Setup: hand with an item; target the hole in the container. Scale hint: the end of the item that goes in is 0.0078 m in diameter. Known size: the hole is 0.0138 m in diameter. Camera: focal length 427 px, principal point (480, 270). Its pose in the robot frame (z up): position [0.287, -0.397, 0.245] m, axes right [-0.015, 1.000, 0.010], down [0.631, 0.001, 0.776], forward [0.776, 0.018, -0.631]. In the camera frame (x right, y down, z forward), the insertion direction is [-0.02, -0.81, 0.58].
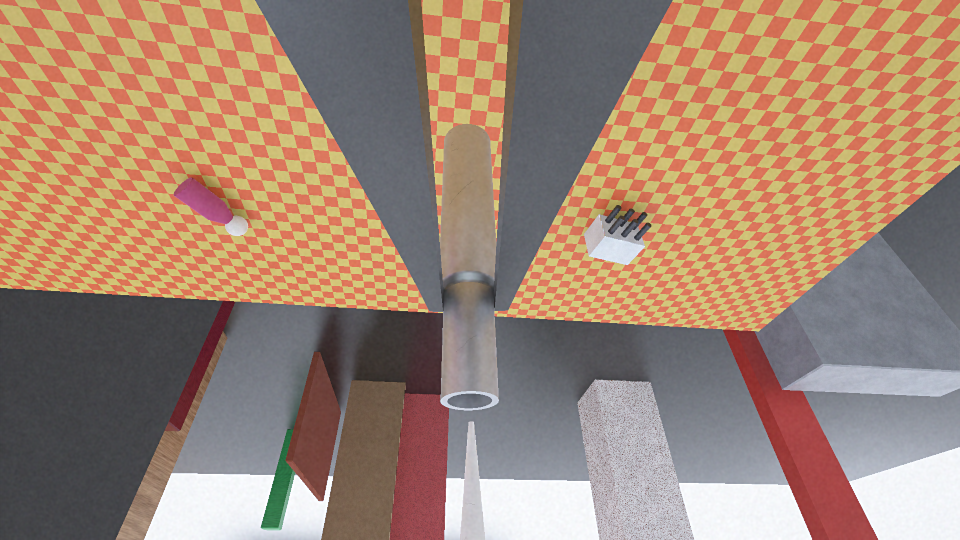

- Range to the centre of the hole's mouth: 13.7 cm
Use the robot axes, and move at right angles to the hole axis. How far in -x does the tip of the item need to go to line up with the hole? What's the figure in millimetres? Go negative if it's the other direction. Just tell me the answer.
-6.8
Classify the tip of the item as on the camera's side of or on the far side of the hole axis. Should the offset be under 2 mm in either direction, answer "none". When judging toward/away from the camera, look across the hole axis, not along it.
Camera's side
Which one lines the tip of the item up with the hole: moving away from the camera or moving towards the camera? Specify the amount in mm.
Away, 6.8 mm
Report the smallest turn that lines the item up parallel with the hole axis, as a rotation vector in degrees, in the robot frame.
[0, 0, 0]
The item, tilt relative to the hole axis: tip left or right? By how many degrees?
0 degrees
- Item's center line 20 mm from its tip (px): (472, 502)
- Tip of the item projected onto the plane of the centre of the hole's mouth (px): (470, 393)
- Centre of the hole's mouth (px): (469, 401)
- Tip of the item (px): (471, 422)
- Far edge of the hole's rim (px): (469, 408)
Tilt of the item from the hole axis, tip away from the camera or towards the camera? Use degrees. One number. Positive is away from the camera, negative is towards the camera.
0
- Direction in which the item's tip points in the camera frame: [-0.02, -0.81, 0.58]
